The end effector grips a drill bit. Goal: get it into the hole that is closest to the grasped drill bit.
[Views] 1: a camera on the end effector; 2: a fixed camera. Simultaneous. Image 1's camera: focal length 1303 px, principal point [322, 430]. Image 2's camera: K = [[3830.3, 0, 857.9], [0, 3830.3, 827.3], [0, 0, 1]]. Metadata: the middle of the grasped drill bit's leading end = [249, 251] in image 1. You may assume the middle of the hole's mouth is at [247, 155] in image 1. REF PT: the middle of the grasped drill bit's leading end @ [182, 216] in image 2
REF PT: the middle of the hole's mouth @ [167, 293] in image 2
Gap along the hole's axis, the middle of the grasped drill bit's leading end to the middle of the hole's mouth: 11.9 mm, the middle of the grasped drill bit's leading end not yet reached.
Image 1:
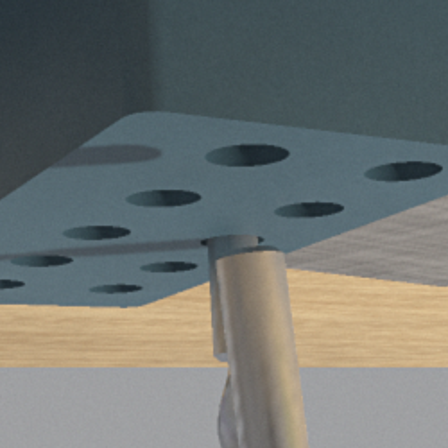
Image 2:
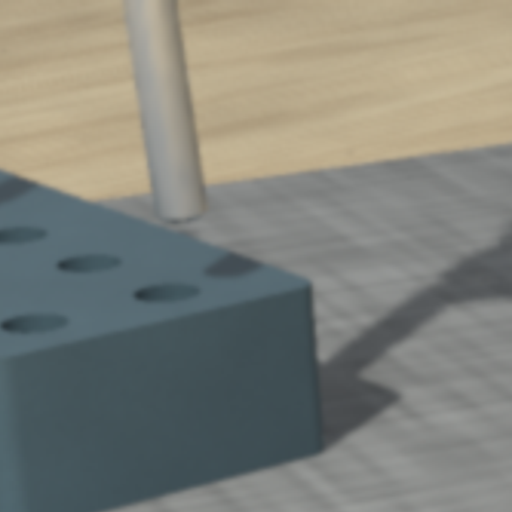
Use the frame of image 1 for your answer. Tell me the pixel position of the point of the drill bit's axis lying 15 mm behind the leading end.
[265, 382]

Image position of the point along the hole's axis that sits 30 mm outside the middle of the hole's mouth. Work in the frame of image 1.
[261, 411]

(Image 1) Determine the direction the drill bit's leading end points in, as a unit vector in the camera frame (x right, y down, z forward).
[-0.13, -0.99, 0.02]

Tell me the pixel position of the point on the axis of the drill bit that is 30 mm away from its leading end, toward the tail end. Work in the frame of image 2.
[152, 17]

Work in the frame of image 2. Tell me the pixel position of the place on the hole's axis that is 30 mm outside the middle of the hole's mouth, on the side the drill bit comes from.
[148, 95]

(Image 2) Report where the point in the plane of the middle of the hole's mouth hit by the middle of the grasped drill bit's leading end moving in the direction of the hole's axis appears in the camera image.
[189, 294]

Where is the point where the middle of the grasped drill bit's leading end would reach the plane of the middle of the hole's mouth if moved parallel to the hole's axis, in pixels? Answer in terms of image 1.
[243, 147]

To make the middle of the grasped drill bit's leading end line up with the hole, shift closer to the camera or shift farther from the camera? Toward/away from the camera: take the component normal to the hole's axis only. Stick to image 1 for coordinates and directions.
Farther

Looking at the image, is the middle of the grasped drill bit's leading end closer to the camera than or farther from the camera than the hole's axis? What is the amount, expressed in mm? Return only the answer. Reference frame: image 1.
Closer, 3.6 mm

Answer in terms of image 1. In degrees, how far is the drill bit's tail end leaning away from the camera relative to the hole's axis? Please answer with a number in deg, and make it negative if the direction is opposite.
+1

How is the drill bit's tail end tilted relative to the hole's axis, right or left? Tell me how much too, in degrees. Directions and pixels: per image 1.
Right, 4°

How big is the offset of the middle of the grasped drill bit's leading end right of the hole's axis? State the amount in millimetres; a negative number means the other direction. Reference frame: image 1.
-0.4

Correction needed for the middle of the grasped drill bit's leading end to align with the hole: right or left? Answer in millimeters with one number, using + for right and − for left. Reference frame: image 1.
+0.4

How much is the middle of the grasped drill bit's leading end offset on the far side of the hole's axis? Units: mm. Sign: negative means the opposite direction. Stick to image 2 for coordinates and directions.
-1.4

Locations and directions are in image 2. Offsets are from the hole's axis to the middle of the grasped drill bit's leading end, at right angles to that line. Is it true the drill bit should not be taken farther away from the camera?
No
